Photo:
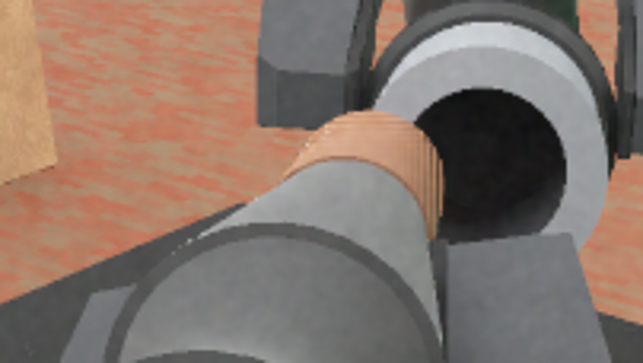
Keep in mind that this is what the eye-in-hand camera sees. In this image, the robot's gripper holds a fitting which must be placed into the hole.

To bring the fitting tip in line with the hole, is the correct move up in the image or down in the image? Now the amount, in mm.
0.6 mm up

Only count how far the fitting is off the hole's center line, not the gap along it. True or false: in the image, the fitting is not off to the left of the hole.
False

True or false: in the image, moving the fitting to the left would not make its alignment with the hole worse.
False

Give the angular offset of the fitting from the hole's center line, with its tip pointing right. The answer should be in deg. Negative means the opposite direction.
0.0

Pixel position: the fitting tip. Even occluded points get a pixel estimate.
(370, 184)

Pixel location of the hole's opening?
(482, 171)

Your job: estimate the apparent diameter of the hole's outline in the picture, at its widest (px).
170

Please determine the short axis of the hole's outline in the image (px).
166

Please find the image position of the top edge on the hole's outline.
(481, 87)

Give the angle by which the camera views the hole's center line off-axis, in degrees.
9.2

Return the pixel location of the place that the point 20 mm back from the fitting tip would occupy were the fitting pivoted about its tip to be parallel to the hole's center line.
(344, 241)

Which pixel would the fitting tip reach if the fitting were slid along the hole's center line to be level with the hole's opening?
(372, 180)
